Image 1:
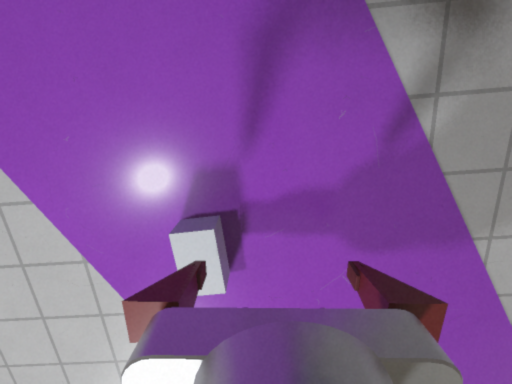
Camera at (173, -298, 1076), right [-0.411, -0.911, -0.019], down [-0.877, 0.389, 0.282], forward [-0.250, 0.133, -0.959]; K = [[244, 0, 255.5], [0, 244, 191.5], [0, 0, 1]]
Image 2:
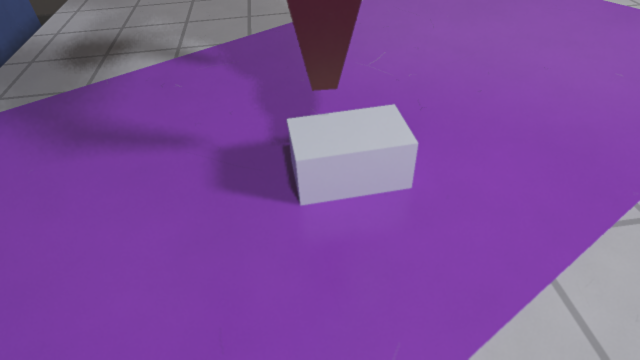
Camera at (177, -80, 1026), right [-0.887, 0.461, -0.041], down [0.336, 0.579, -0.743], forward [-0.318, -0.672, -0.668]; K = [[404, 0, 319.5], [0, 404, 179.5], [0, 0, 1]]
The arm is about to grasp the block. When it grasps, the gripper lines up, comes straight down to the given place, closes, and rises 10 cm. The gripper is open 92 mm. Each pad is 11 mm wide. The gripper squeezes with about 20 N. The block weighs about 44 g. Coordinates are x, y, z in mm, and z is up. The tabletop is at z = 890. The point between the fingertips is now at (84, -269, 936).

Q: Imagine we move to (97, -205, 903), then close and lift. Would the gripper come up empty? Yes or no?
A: No

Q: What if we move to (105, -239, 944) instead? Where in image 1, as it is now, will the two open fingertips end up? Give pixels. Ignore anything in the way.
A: (146, 265) and (294, 266)

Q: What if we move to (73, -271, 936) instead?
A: (216, 280) and (354, 281)

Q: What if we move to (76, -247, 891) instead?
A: (199, 252) and (307, 253)

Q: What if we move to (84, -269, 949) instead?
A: (202, 279) and (353, 280)

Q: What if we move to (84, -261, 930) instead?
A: (197, 266) and (332, 267)

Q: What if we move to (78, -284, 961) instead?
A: (225, 293) and (391, 294)

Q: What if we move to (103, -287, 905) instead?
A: (224, 214) and (347, 214)

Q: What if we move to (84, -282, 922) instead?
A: (226, 249) and (357, 249)
